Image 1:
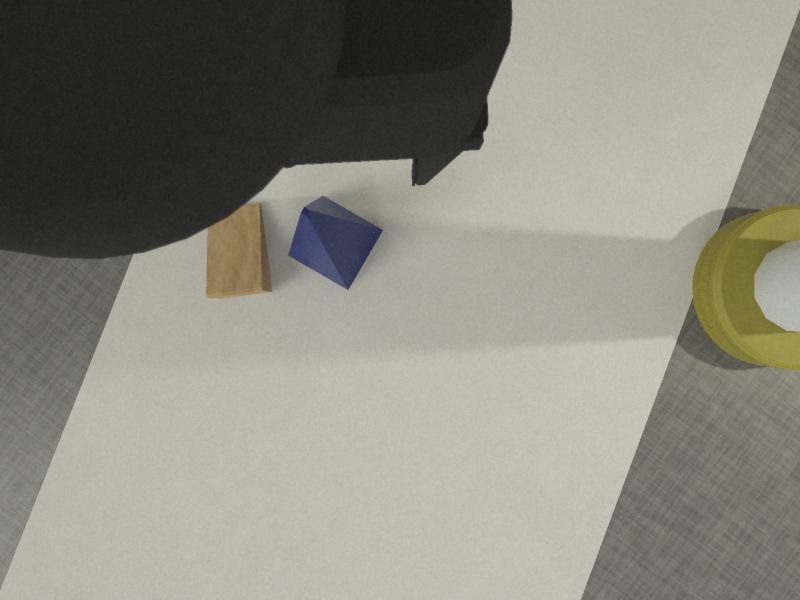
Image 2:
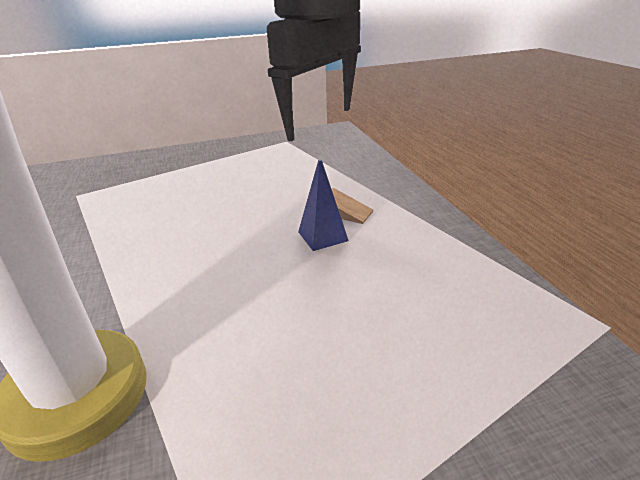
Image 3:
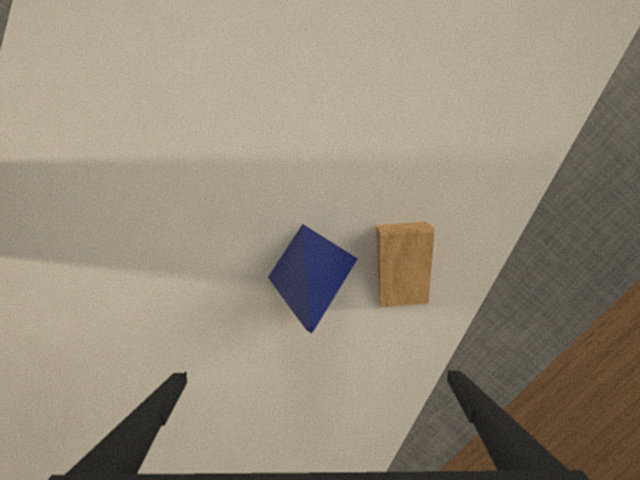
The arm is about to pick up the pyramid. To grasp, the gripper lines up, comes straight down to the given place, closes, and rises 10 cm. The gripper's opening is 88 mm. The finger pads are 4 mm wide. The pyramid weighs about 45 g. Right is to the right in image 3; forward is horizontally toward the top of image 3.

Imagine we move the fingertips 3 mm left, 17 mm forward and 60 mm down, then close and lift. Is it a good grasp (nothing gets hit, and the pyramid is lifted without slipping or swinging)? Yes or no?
No

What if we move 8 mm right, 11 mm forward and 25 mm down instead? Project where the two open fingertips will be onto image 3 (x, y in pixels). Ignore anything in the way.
(224, 315) and (449, 313)

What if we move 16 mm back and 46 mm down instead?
(220, 352) and (413, 351)

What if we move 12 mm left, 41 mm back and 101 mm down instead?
(223, 344) and (370, 343)

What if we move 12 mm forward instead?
(184, 344) and (449, 343)

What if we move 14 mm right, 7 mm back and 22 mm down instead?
(242, 361) and (464, 359)

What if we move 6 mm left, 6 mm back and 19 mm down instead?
(188, 364) and (415, 362)

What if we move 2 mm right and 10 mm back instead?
(194, 402) and (449, 400)
